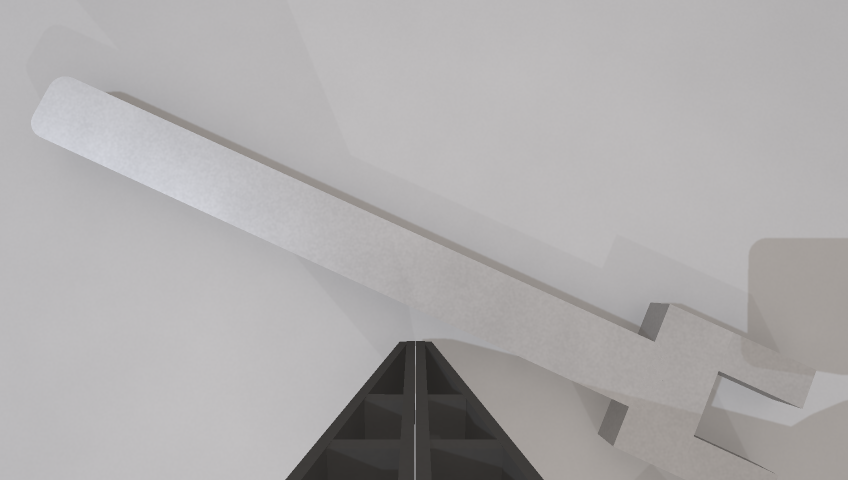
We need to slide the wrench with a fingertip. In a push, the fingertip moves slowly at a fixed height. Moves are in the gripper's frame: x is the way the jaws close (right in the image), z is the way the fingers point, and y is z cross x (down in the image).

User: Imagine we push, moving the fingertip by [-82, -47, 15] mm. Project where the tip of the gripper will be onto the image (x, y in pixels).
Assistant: [75, 158]

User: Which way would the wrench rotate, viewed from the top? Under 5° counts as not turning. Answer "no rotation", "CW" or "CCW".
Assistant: no rotation

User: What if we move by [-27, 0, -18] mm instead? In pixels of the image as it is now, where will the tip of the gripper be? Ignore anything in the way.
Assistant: [280, 409]
